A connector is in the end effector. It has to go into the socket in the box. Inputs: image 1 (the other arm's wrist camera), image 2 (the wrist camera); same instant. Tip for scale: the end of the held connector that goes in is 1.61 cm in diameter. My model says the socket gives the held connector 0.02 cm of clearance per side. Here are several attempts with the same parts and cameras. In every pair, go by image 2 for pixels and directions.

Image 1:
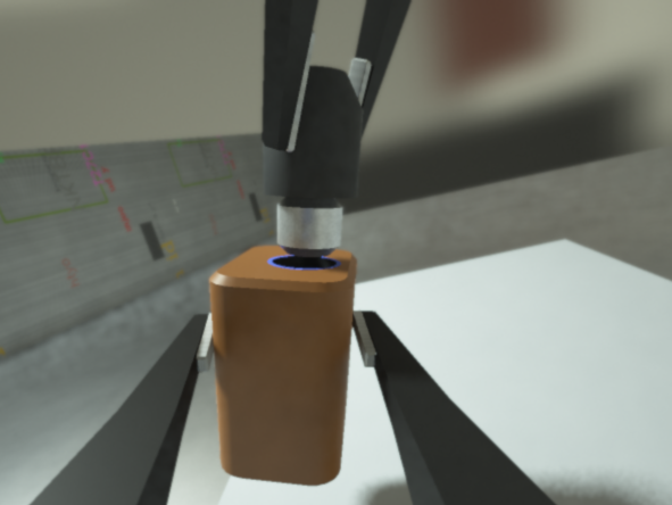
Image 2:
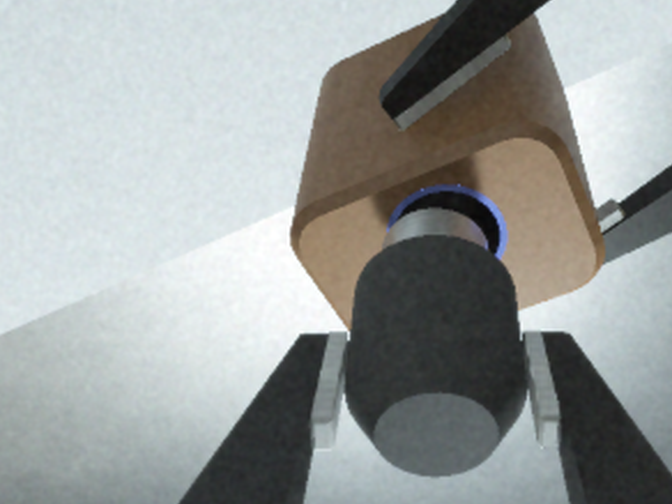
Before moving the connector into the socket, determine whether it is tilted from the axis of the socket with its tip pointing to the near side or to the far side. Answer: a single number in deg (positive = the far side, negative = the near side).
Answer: 0.0
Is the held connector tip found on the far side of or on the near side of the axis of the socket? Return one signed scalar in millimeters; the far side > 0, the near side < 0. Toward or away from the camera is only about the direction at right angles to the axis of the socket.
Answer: 0
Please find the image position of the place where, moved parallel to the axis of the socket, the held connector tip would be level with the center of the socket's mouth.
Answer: (435, 237)
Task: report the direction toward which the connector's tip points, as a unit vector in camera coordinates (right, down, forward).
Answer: [-0.04, -0.69, 0.72]

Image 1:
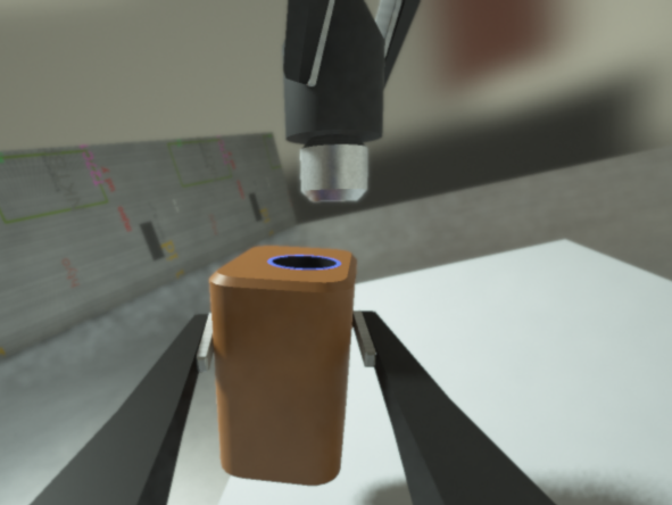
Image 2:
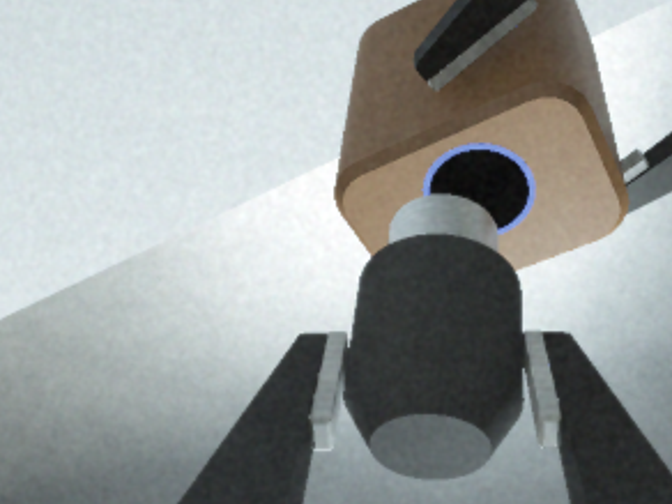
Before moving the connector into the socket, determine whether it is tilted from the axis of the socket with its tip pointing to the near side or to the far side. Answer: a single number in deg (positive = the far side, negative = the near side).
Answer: -5.1
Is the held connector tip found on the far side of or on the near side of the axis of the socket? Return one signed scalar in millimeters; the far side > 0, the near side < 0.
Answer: -5
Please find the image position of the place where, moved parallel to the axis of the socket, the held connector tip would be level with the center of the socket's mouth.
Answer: (445, 168)
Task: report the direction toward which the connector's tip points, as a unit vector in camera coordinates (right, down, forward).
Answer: [0.02, -0.80, 0.60]

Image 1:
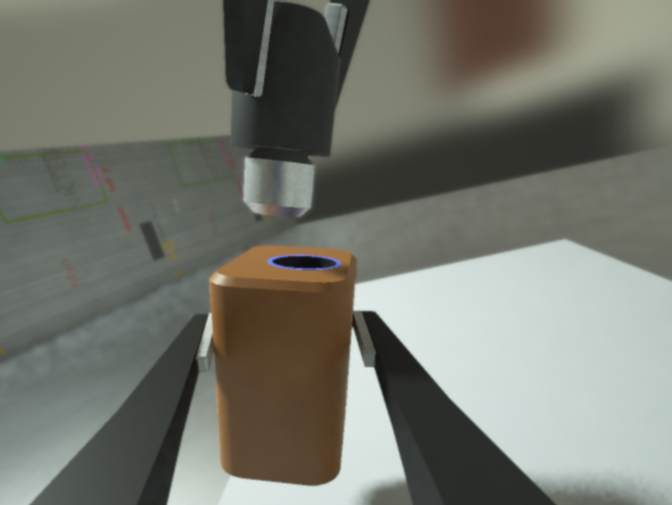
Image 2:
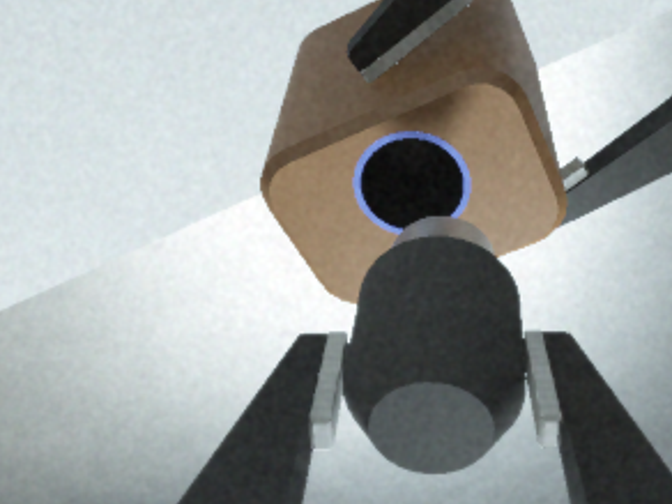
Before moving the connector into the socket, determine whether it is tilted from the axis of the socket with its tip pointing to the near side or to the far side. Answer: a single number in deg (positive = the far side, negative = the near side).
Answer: 2.9
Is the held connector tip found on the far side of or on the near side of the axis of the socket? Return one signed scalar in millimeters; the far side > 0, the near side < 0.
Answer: 5
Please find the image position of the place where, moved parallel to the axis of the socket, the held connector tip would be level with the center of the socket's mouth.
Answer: (442, 214)
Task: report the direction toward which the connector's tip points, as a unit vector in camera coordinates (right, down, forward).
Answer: [0.00, -0.64, 0.77]
